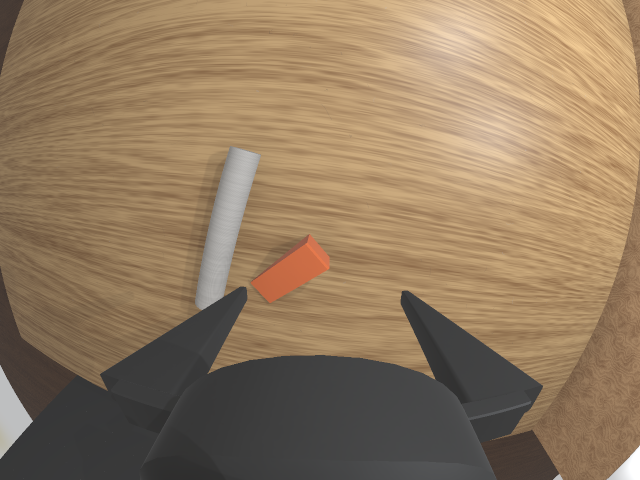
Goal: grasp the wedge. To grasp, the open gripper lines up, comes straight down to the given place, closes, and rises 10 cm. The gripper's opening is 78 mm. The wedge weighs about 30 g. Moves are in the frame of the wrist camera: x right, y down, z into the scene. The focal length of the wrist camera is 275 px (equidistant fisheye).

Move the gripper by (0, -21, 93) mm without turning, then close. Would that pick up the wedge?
No.

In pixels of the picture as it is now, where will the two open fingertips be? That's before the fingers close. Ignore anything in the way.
(275, 247) and (368, 249)

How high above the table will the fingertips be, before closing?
18 mm

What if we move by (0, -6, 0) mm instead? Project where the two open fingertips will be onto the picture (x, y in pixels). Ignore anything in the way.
(246, 280) and (401, 284)

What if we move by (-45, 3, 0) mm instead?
(171, 294) and (311, 304)

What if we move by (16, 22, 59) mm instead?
(290, 308) and (397, 309)

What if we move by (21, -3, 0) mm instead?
(288, 287) and (439, 288)
